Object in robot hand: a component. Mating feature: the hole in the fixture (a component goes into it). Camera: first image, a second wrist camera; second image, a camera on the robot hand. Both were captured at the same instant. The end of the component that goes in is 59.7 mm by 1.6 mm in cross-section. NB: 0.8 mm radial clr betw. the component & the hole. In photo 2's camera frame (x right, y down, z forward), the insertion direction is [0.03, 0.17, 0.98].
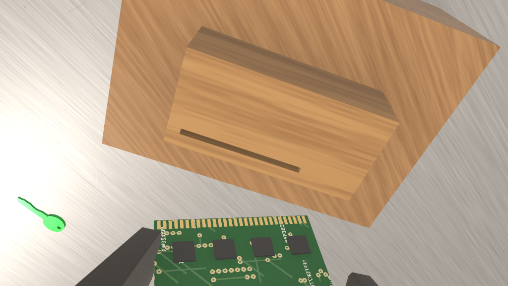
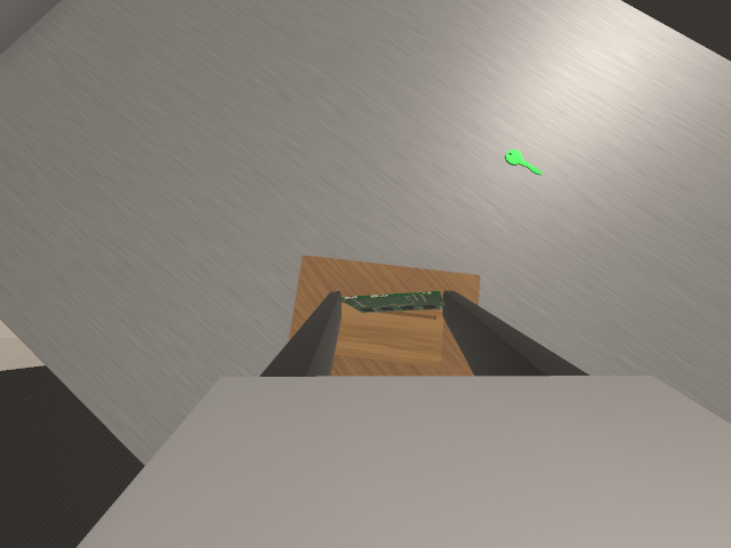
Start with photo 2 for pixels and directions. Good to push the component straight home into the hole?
Not yet. Tilt the component's back end 18 deg right and 8 deg down in the image, pivoting on its leading end. Turn it 7 deg clockwise, as seen from its back end. Move the component 2 mm right. Then push it straight in.
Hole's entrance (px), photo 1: (241, 151)
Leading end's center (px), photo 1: (234, 218)
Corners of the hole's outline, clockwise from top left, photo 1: (180, 128), (301, 167), (298, 172), (179, 133)
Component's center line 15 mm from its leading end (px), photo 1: (241, 253)
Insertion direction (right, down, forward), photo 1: [0.08, -0.53, 0.84]
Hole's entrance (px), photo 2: (400, 313)
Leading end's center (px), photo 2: (402, 310)
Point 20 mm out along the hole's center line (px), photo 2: (402, 312)
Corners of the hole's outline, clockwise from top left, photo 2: (365, 307), (436, 315), (436, 319), (364, 311)
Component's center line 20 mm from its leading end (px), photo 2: (396, 304)
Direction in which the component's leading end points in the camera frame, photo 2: [0.33, 0.30, 0.90]
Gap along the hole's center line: 46 mm
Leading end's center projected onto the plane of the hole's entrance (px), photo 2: (397, 313)
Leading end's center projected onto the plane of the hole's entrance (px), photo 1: (245, 152)
